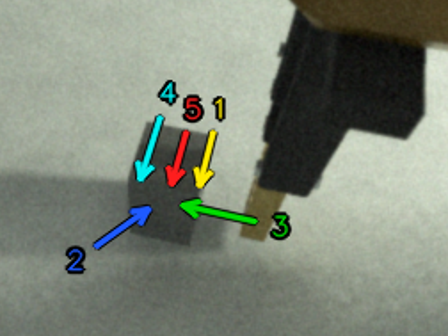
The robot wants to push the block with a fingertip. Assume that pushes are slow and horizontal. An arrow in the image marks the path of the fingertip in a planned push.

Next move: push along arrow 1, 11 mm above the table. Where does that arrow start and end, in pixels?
From (213, 132) to (199, 184)

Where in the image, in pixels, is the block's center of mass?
(169, 187)

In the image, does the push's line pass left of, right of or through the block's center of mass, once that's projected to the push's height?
Right of it

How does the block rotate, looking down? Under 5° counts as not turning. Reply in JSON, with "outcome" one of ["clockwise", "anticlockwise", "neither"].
{"outcome": "clockwise"}
